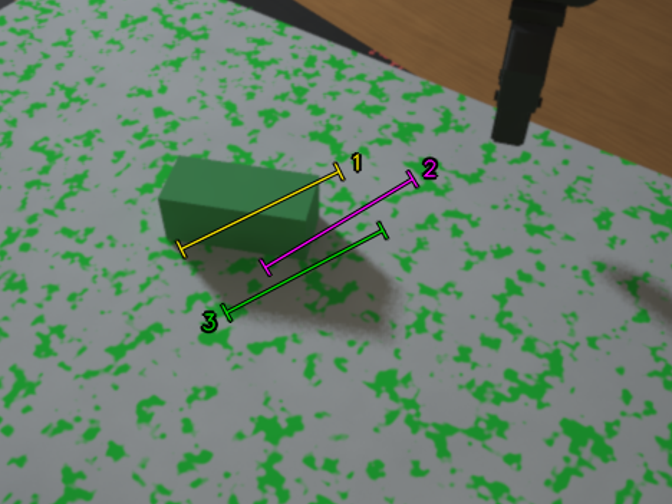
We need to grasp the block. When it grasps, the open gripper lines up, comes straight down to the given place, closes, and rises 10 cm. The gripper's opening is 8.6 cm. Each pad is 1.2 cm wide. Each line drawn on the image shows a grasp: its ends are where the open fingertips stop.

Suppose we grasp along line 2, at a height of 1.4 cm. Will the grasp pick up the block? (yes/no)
no
